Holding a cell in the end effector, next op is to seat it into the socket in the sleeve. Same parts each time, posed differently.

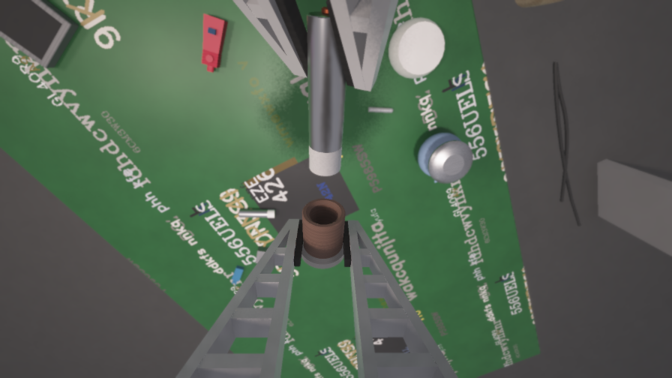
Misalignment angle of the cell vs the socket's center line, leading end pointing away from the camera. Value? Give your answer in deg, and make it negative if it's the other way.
0
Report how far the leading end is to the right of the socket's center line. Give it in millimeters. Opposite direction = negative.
0.0
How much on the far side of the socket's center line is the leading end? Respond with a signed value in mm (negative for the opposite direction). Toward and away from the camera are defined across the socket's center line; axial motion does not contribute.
0.0
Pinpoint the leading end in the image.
[325, 167]
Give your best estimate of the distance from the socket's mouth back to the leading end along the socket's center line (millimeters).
20.3 mm

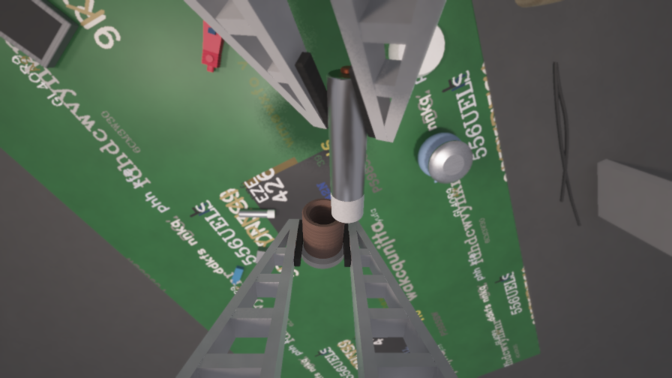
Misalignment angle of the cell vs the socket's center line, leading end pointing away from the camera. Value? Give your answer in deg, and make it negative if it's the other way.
-2
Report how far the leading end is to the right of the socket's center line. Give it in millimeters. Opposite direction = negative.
+8.4
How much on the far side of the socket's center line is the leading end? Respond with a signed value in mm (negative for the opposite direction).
-10.1
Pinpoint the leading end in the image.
[347, 213]
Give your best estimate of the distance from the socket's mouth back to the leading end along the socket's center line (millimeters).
9.6 mm

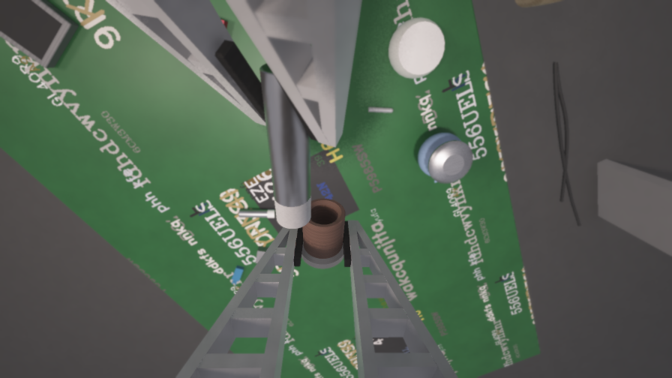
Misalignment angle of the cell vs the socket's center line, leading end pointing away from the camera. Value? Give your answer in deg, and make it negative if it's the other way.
0
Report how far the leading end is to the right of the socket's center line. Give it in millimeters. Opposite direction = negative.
-10.3
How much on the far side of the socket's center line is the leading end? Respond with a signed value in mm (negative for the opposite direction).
-14.7
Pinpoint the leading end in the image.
[293, 217]
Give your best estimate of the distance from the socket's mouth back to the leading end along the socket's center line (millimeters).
11.8 mm
